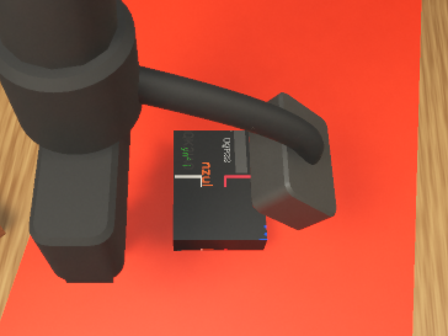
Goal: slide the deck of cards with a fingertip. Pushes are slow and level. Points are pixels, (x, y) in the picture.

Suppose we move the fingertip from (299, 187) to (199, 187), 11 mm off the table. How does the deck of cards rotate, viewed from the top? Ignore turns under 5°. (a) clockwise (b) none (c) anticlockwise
b
